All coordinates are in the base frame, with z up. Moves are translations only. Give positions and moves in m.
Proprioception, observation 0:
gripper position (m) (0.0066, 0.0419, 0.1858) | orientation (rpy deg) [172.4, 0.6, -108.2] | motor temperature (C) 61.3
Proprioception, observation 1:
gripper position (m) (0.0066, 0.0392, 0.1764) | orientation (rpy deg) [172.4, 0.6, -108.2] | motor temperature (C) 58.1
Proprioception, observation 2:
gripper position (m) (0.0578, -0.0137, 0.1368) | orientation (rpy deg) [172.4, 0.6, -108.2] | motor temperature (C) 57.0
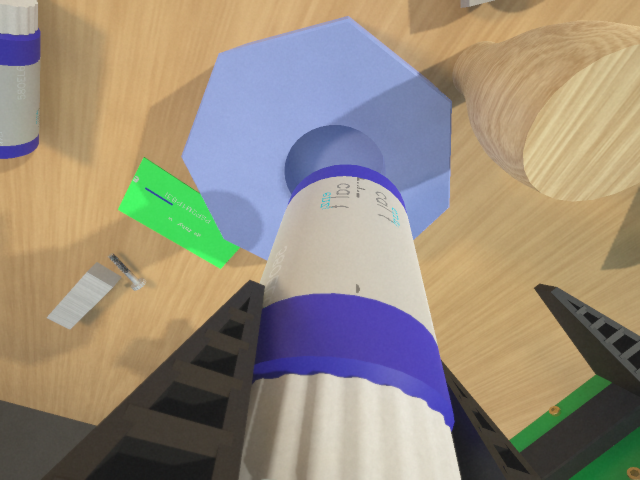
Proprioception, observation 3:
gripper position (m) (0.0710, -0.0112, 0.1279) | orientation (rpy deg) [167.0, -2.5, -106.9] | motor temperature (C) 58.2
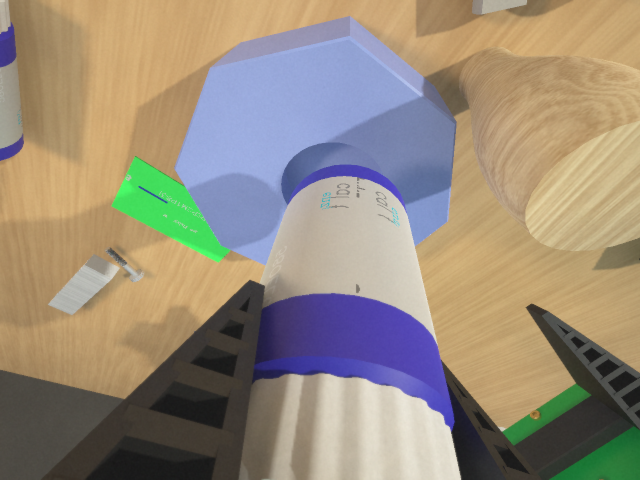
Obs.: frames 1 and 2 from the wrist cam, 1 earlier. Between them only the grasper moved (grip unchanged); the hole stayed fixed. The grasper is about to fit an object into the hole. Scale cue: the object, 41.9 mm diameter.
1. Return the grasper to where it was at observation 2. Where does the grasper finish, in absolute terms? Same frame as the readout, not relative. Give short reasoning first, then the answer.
Now at (0.0710, -0.0112, 0.1279)
Move by (-0.0132, -0.0025, 0.0089)
x: 0.0710 - 0.0132 = 0.0578
y: -0.0112 - 0.0025 = -0.0137
z: 0.1279 + 0.0089 = 0.1368
So: (0.0578, -0.0137, 0.1368)

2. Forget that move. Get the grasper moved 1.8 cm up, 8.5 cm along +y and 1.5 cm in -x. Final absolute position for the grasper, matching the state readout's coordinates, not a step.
(0.0560, 0.0738, 0.1459)
